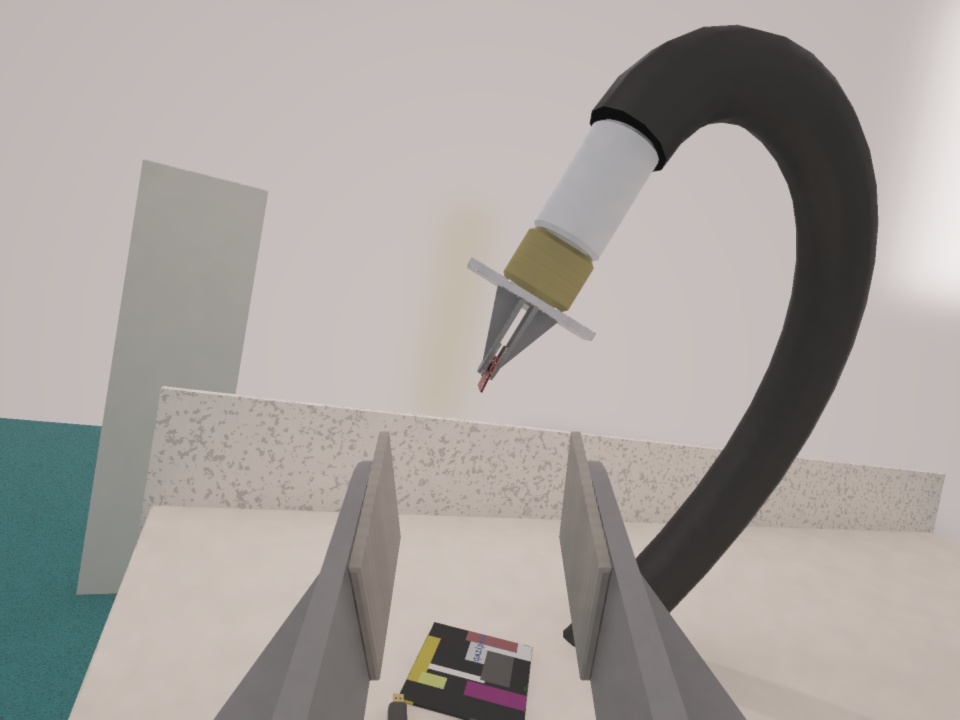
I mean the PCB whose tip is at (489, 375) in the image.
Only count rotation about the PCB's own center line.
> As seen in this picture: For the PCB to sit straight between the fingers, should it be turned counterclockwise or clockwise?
Clockwise

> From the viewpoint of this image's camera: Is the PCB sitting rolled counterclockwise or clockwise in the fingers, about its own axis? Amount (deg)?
5 degrees counterclockwise

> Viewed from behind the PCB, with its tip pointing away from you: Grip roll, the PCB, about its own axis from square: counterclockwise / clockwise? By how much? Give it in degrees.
5 degrees clockwise

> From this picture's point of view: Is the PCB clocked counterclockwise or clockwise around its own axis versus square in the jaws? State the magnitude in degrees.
5 degrees counterclockwise
